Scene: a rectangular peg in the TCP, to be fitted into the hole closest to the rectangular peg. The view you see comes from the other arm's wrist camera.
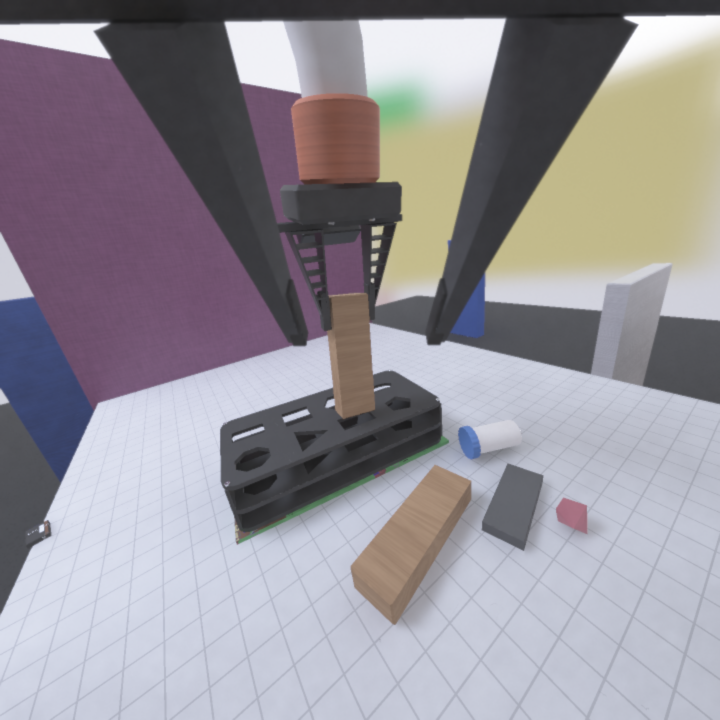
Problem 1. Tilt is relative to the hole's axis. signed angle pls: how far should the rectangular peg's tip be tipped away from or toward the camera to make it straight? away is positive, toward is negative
+5°
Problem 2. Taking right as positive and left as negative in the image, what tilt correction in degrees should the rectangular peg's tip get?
3°
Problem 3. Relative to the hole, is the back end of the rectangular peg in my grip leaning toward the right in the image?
Yes
